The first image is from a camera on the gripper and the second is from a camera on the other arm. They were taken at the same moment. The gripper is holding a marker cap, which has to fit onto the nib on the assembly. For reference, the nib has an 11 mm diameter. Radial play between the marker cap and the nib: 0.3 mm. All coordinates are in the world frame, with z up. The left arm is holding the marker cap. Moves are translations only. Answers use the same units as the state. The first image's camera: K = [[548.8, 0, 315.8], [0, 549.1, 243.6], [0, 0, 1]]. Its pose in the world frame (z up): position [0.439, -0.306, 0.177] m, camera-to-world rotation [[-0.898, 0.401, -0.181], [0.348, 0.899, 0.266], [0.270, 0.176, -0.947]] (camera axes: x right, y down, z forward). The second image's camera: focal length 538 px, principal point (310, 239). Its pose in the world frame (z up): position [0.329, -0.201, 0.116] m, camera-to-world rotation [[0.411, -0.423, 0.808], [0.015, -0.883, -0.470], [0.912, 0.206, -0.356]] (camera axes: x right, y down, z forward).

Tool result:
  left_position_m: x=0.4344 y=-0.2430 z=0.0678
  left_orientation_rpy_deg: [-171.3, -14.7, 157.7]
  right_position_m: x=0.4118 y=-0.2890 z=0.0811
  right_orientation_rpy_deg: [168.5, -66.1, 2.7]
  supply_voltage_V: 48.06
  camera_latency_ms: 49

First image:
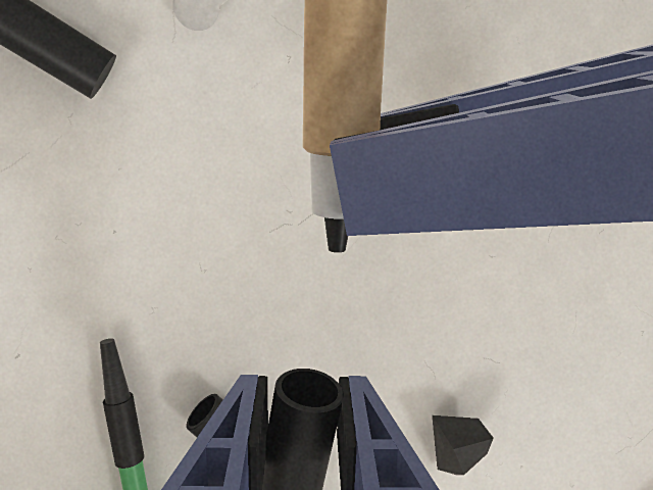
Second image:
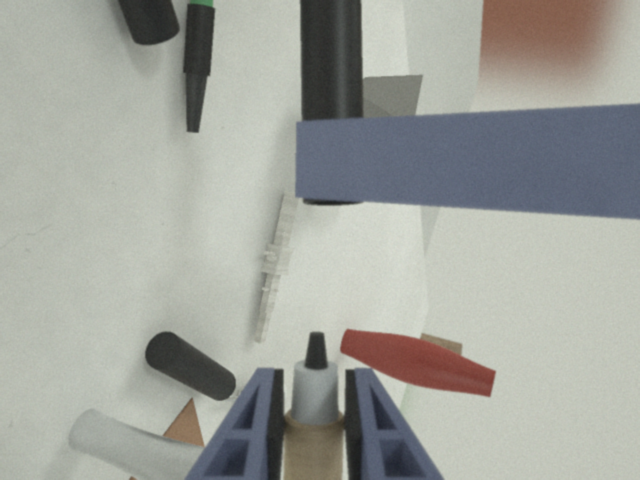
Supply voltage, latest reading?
48.06 V
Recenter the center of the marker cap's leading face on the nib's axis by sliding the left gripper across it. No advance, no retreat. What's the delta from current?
x=-0.0049 y=0.0016 z=-0.0011
